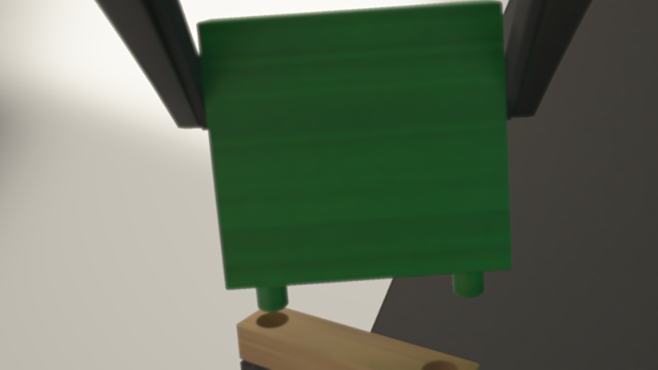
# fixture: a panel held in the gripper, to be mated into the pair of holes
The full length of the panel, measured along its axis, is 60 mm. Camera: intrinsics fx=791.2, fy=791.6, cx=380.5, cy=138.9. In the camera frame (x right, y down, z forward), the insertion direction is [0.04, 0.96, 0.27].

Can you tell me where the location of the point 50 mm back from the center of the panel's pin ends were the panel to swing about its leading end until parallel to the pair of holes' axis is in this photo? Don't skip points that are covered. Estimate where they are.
(359, 62)
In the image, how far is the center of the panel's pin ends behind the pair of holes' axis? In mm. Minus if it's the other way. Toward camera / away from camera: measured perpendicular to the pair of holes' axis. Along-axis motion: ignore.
7
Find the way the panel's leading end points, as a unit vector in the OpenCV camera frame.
[0.07, 0.98, 0.20]
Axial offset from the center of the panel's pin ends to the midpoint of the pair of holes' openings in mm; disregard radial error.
6 mm
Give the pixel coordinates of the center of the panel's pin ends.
(371, 300)
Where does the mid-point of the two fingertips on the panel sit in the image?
(356, 110)
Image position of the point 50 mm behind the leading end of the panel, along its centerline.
(353, 60)
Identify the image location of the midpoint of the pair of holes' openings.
(350, 343)
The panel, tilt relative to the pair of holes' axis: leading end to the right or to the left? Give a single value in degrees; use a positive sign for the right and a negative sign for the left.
1.3
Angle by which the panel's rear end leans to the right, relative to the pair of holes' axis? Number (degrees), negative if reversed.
-1.3
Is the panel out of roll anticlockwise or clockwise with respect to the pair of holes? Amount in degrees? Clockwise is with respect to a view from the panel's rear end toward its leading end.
Anticlockwise, 33.9°
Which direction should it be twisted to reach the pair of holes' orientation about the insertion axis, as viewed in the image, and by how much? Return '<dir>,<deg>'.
clockwise,33.9
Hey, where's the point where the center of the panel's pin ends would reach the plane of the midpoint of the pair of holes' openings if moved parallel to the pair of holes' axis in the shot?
(372, 324)
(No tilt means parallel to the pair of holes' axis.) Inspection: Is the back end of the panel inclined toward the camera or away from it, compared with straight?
The back end is inclined 4.5° away from the camera.
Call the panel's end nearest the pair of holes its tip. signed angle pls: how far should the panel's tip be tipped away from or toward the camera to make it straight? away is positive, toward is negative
+4.5°
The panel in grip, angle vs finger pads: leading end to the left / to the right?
Right
